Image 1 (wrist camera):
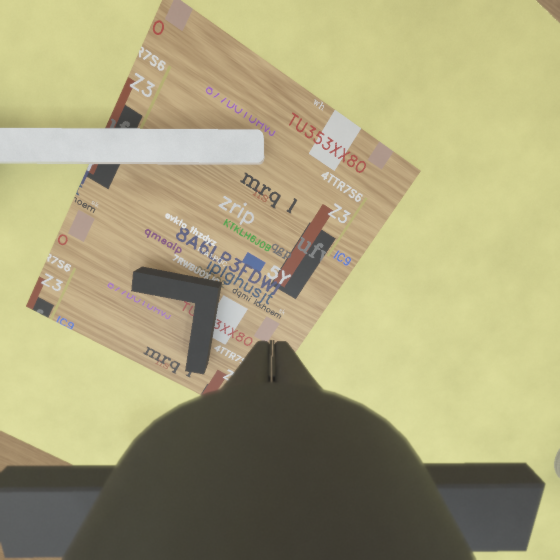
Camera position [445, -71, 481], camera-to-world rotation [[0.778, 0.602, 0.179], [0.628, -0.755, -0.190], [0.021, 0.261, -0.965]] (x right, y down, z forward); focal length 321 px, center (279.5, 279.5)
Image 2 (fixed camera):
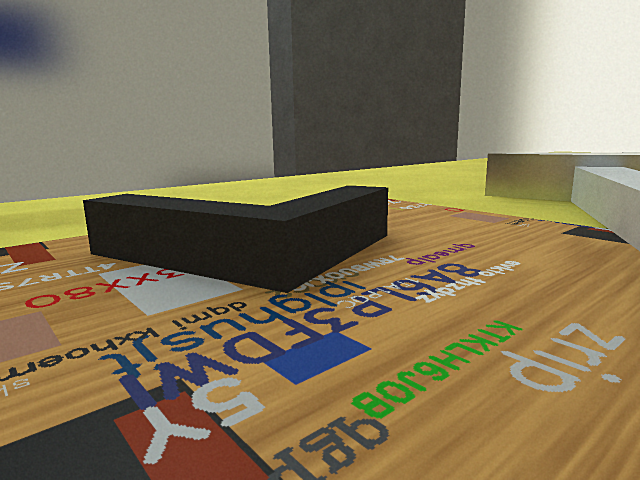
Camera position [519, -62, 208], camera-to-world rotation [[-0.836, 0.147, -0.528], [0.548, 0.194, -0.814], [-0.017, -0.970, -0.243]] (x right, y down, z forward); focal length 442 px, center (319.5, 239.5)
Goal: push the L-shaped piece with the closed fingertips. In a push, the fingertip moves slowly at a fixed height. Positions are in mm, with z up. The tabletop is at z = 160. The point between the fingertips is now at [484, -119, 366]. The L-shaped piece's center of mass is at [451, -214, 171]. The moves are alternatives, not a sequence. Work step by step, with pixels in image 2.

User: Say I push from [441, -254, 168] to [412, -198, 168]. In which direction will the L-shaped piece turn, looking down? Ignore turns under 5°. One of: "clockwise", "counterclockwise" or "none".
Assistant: Center of mass: [252, 229]
Path: [237, 217] to [359, 230]
Looking along the push, its line passes 28 mm left of the center of mass.
Pushing on the left turns it clockwise.
Answer: clockwise

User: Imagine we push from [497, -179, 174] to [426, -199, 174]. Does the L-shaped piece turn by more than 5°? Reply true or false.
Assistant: Center of mass: [252, 229]
Path: [146, 264] to [328, 218]
Looking along the push, its line passes 21 mm right of the center of mass.
Pushing on the right turns it counterclockwise.
Answer: true

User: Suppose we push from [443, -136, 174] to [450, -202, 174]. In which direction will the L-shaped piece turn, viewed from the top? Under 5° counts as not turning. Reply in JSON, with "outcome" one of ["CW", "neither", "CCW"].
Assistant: Center of mass: [252, 229]
Path: [416, 267] to [269, 225]
The line of the push goes through the center of mass.
That leaves almost no lever to turn it.
Answer: {"outcome": "neither"}

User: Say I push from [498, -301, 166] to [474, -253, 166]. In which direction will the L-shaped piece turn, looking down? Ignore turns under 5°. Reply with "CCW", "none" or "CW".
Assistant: Center of mass: [252, 229]
Path: [89, 221] to [166, 232]
Looking along the push, its line passes 2 mm right of the center of mass.
That leaves almost no lever to turn it.
Answer: none
